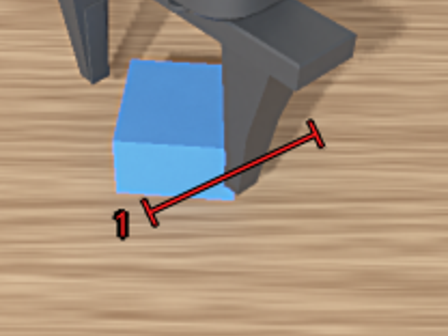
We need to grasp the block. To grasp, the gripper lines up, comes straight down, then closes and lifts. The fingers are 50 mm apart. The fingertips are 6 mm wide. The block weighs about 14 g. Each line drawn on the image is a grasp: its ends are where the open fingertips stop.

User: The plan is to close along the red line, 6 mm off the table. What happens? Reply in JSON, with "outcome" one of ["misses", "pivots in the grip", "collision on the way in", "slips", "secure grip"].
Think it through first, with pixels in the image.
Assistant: Open fingertips: (149, 212) and (315, 134)
Way in: clear.
The fingers overlap it by 11 mm from their tips.
They meet a corner or a slope.
That's too steep for friction to hold.
Answer: {"outcome": "slips"}
